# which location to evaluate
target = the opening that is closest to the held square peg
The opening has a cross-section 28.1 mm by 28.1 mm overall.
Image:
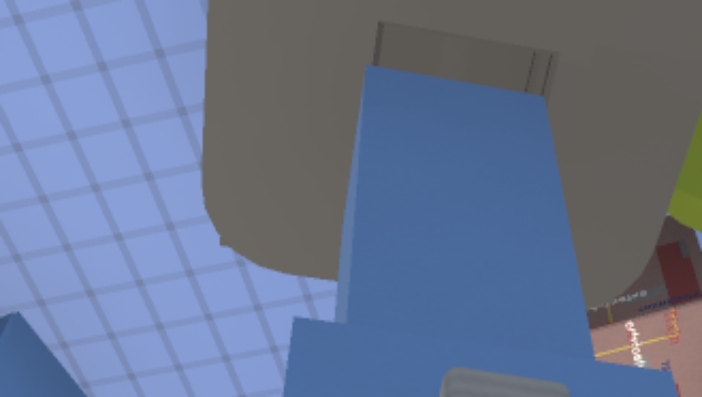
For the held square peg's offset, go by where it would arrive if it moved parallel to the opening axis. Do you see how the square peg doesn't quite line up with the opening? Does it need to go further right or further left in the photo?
It needs to go further right.

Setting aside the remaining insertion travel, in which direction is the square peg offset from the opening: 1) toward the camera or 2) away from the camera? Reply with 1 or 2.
1

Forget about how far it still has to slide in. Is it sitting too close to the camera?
Yes
